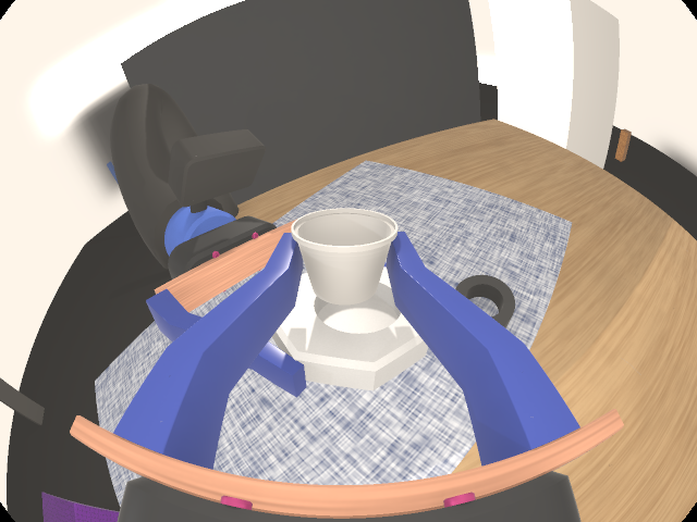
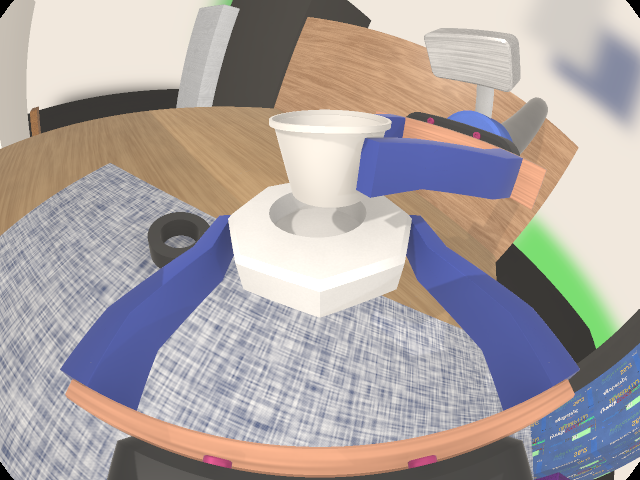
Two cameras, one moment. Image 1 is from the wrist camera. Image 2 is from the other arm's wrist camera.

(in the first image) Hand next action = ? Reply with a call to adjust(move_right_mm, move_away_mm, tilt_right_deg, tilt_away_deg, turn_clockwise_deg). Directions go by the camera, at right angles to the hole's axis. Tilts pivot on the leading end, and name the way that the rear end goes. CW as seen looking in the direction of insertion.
adjust(6.2, 1.5, 0, 0, 0)
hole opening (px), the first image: (358, 302)
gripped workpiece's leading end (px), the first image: (344, 285)
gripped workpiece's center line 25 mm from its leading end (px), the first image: (344, 233)
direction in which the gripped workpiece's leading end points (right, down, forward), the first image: [0.00, 0.88, 0.48]
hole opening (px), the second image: (317, 208)
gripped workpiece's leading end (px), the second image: (329, 189)
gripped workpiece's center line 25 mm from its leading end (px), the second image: (330, 127)
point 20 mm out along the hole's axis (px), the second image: (317, 165)
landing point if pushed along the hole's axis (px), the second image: (328, 213)
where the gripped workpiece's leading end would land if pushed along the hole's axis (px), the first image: (345, 304)
